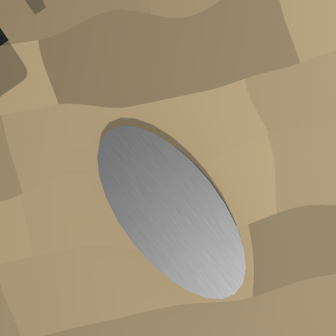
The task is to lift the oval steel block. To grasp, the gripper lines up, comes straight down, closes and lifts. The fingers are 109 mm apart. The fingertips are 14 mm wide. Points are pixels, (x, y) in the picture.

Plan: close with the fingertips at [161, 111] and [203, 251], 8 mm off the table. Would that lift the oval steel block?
No
